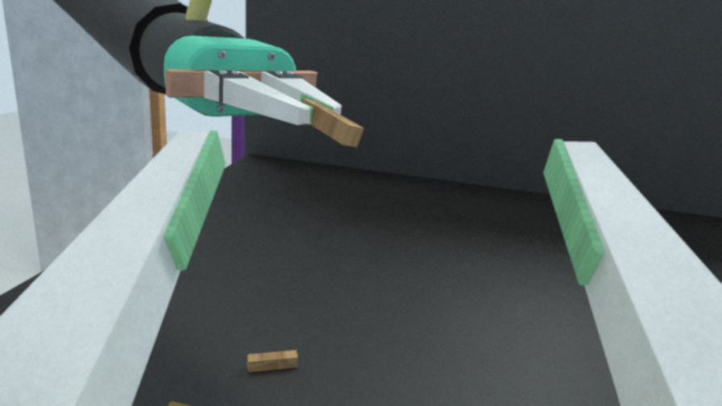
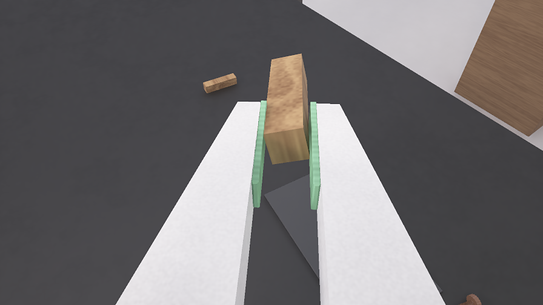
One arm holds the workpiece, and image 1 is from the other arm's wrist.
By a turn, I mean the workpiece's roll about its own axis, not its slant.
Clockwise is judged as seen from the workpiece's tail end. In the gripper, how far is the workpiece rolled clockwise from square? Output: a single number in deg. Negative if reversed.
-13
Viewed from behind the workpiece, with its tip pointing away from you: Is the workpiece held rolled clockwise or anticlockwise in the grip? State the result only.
anticlockwise
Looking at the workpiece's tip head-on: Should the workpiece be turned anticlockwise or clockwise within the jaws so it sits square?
anticlockwise
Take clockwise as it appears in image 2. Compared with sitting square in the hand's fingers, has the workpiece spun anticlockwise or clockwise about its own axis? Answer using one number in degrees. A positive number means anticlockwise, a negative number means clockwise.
+13
